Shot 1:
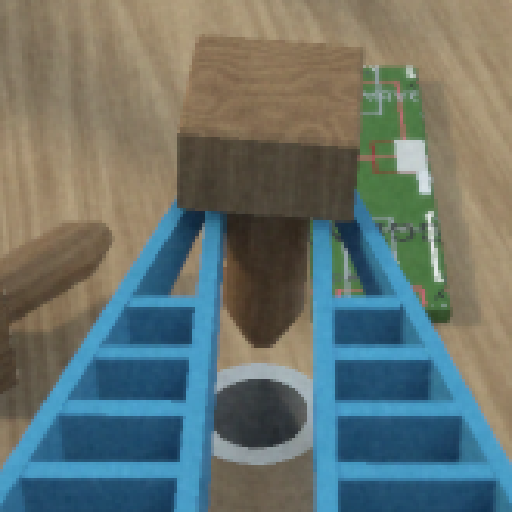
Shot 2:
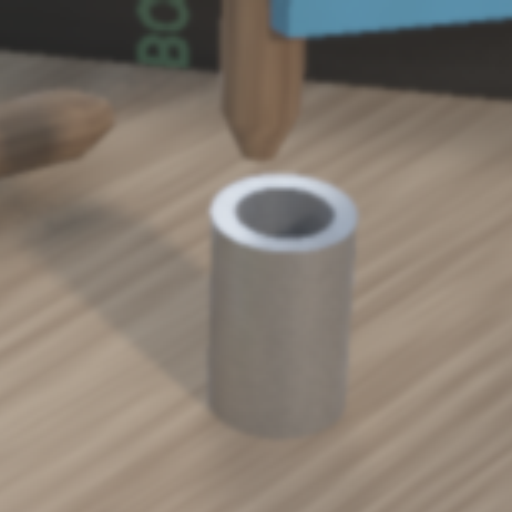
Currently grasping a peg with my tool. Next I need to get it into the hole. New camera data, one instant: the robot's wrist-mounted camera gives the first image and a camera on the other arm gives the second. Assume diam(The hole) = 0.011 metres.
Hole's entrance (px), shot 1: [257, 412]
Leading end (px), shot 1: [262, 336]
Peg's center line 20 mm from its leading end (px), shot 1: [269, 191]
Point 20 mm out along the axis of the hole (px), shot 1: [255, 269]
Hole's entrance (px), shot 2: [284, 212]
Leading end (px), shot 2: [258, 154]
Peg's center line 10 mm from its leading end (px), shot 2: [262, 64]
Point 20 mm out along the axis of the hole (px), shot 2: [291, 42]
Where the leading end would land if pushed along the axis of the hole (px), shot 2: [256, 220]
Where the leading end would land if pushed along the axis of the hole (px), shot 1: [263, 390]

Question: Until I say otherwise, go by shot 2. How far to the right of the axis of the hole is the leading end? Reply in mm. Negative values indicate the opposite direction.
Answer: -3.1

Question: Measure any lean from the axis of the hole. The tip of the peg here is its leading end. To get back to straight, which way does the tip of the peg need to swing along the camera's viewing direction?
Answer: Away from the camera

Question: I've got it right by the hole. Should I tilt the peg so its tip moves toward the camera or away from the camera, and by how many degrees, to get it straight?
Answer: Tip away from the camera, 4°

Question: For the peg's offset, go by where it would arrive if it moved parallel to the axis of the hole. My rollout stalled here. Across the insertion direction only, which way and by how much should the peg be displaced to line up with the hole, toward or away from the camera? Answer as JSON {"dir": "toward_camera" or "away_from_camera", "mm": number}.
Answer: {"dir": "away_from_camera", "mm": 1.8}

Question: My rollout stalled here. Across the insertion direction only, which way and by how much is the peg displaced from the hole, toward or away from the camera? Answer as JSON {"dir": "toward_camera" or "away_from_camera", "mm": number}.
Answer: {"dir": "toward_camera", "mm": 1.8}
